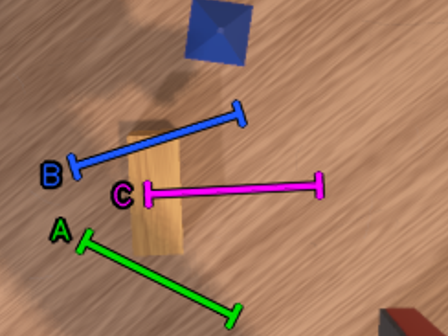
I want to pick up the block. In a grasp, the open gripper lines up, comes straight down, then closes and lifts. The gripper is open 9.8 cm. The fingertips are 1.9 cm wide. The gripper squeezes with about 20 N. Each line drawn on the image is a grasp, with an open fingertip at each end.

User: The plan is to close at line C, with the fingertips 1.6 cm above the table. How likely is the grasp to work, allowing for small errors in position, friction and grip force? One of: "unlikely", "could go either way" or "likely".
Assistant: unlikely
